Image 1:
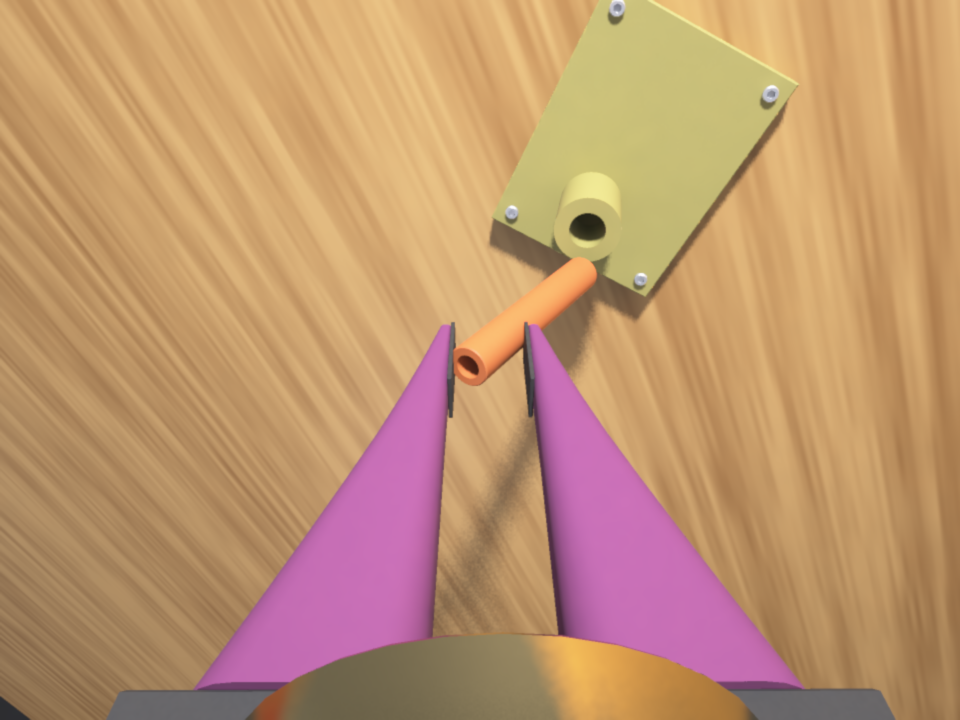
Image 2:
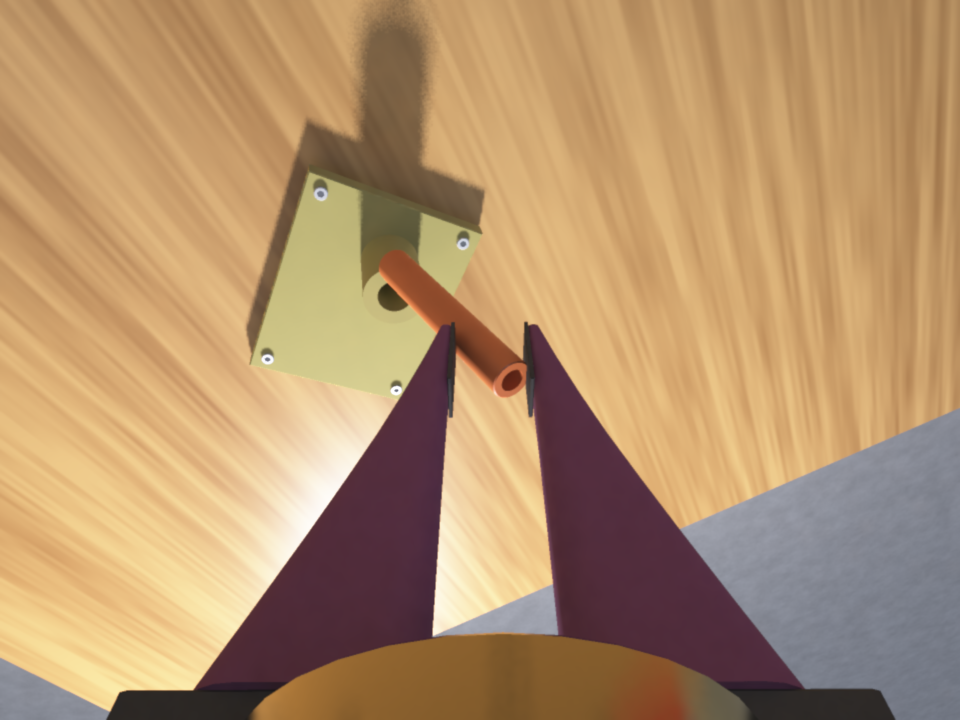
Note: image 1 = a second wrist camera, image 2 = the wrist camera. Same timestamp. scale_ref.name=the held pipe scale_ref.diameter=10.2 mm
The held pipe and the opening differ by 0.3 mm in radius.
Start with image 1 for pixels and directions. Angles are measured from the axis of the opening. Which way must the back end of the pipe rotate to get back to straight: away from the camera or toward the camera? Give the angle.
Away from the camera, 1.9°
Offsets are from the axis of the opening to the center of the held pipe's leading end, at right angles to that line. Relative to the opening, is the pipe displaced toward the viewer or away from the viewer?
Away from the viewer
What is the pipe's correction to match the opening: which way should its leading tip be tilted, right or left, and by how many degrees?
Left, 21.1 degrees
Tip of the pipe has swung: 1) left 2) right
2
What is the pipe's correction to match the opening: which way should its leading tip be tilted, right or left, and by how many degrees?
Left, 21.1 degrees
